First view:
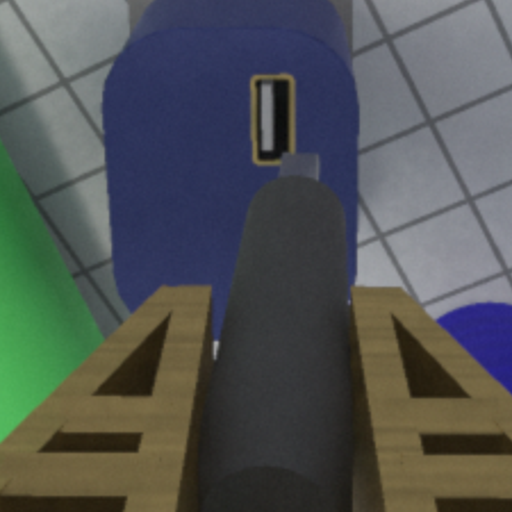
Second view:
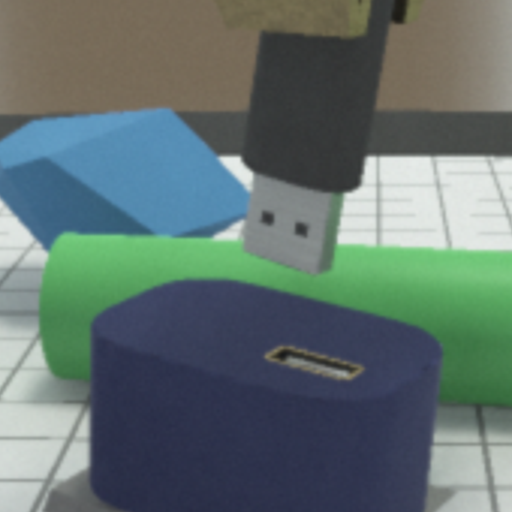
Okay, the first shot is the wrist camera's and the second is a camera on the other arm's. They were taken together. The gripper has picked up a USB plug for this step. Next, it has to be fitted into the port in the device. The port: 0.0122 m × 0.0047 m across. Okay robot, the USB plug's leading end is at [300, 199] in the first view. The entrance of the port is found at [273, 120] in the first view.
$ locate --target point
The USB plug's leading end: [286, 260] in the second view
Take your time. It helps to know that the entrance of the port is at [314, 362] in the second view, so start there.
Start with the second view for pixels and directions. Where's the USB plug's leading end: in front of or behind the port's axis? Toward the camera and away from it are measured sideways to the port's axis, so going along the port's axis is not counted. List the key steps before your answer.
The second view: tip at [286, 260], port at [314, 362]
The first view: tip at [300, 199], port at [273, 120]
Let g be the gap along the axis, d the offset away from the second view's camera, and s the offset to the right in the second view
s ≈ -4.8 mm
In the second view it looks 13.5 mm out along the axis: 0.93 g + 0.38 d = 13.5
In the first view it looks 3.8 mm across the axis (right is positive): -0.85 d - 0.52 s = 3.8
Solving: g = 15.1 mm, d = -1.5 mm
So: In front
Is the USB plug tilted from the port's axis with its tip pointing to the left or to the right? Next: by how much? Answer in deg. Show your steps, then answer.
Tip at [286, 260]
20 mm back along its center line: [309, 118]
If it were straight, that would be at [295, 116]
The difference has a component of 14.0 px to the right
At about 7.63 px/mm, that's 14.0 / 7.63 = 1.8 mm
Its tail end leans asin(1.8 / 20) = 5° that way, so its tip points to the left
So: Left, 5°
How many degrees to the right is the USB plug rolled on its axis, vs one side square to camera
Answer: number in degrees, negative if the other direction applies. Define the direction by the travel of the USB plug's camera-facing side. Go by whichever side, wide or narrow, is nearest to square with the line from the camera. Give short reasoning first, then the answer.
Across its tip, its midline runs from [249, 248] to [324, 273]
Square to the camera, that would run from [242, 253] to [330, 268]
So it's rolled about 28° to the left
So: -28
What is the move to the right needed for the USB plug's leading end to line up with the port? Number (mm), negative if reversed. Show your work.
Tip at [286, 260], port at [314, 362]
Gap along the axis ≈ 15.2 mm
Pushed straight in, it lands at [279, 364]
Its miss has a component of 34.5 px to the left
Scale that way ≈ 7.17 px/mm
Offset = 34.5 / 7.17 = 4.8 mm
So: 4.8
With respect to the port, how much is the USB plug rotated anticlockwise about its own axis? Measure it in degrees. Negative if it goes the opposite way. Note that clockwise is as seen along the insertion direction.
-1
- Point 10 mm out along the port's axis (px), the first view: [271, 153]
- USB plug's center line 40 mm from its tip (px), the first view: [279, 436]
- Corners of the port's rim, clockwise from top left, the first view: [255, 78], [289, 78], [290, 160], [257, 160]
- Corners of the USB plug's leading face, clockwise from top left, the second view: [240, 251], [257, 245], [332, 270], [316, 277]
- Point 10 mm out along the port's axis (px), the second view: [319, 295]
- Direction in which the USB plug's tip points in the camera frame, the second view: [-0.14, 0.91, 0.39]
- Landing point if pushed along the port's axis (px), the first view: [299, 143]
